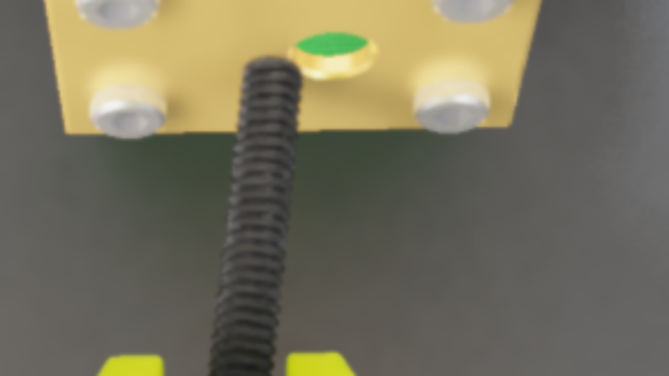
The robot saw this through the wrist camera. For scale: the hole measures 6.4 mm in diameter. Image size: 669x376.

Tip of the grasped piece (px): [273, 70]
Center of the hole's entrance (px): [332, 55]
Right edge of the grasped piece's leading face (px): [304, 72]
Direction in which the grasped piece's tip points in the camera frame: [0.10, -0.93, 0.35]
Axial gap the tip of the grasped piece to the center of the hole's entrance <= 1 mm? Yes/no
Yes
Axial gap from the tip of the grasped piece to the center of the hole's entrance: 0.4 mm
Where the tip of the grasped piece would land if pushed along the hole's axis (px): [273, 65]
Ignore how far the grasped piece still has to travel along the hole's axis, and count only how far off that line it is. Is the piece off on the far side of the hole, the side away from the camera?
Yes
